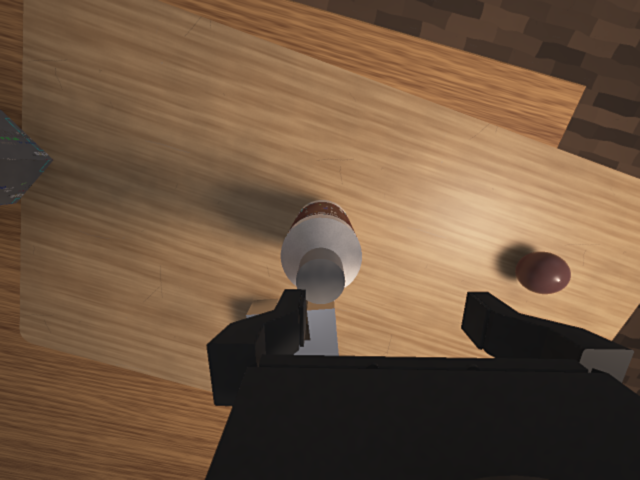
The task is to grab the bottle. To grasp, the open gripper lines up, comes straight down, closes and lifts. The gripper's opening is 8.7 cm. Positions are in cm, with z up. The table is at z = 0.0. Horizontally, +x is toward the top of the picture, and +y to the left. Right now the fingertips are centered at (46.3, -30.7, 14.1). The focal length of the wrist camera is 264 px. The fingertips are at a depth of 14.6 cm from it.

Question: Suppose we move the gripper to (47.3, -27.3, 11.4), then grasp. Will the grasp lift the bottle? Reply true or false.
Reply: true

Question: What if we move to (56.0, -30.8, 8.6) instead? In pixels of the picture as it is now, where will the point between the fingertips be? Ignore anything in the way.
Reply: (376, 133)

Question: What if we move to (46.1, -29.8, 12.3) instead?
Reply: (363, 296)
